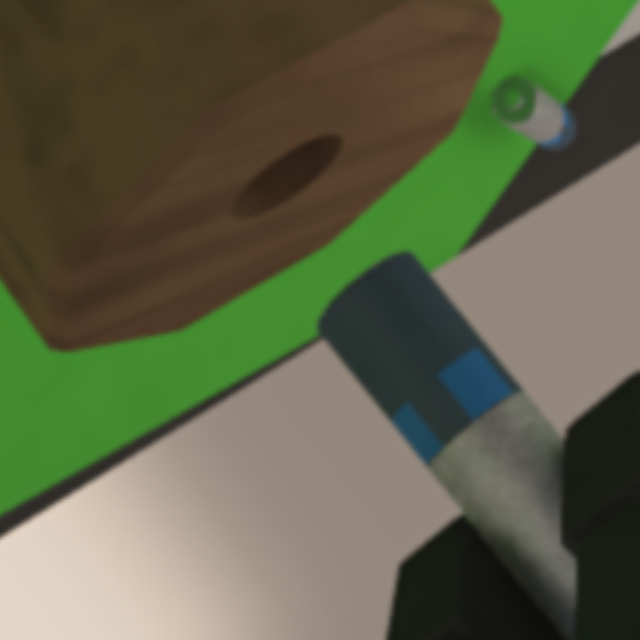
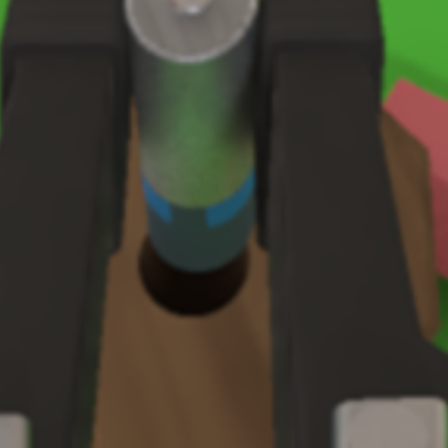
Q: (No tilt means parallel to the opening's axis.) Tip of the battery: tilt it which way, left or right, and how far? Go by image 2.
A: 4° to the left

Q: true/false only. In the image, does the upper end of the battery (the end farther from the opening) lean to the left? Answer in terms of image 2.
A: true

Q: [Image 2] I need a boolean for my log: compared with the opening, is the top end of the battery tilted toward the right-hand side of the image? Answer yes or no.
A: no
